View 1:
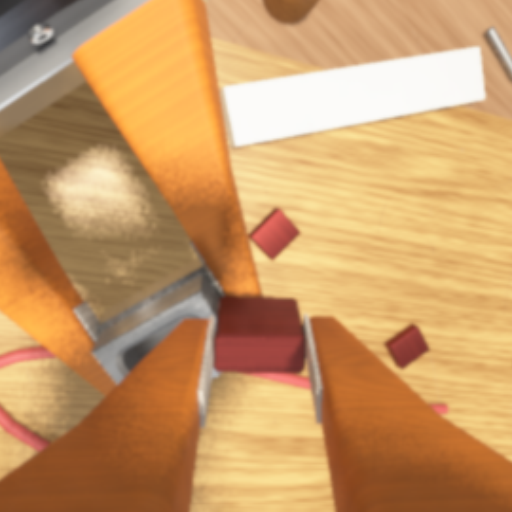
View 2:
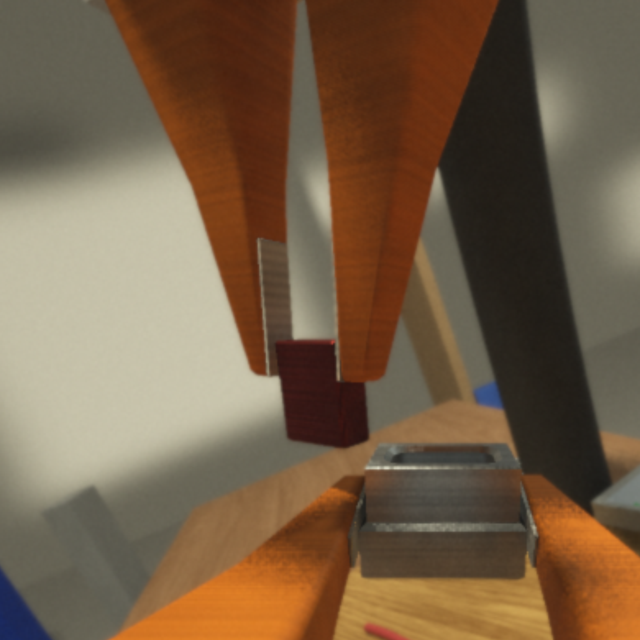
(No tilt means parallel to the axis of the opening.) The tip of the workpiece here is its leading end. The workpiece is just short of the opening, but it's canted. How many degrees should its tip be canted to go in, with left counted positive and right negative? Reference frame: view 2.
+2°

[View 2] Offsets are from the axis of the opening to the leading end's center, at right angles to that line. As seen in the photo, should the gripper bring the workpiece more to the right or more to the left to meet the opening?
It should bring it more to the right.

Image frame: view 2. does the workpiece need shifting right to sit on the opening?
yes
